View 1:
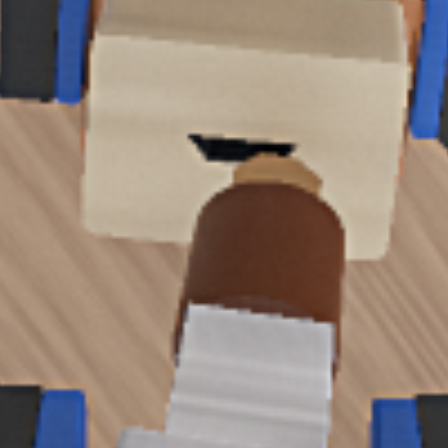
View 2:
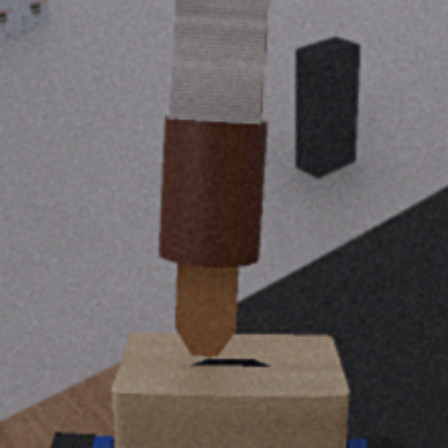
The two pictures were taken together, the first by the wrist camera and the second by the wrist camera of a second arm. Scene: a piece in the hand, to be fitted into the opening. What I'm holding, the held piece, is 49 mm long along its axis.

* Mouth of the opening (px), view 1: (242, 152)
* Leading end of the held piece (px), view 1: (280, 158)
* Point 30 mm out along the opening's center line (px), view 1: (219, 411)
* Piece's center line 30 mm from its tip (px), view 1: (245, 431)
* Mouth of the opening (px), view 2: (231, 362)
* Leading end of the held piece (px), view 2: (204, 355)
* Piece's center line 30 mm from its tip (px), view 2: (221, 42)
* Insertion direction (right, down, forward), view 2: [-0.03, 0.99, 0.15]
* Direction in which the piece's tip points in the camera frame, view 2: [-0.07, 0.99, 0.11]
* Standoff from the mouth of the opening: 1 mm
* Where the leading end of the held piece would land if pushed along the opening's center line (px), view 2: (204, 362)
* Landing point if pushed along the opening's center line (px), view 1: (280, 153)
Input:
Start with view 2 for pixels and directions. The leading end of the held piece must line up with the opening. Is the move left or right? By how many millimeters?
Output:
Right, 3 mm
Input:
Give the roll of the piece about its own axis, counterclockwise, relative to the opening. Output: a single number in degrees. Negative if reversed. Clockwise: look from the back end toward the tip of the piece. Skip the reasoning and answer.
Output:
-3
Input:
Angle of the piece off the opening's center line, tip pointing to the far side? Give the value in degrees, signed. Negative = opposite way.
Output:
-2
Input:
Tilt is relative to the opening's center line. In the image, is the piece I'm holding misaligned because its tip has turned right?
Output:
No
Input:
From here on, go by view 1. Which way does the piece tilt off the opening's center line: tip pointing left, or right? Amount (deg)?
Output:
Right, 2°
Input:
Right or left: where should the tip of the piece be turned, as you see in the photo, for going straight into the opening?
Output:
left
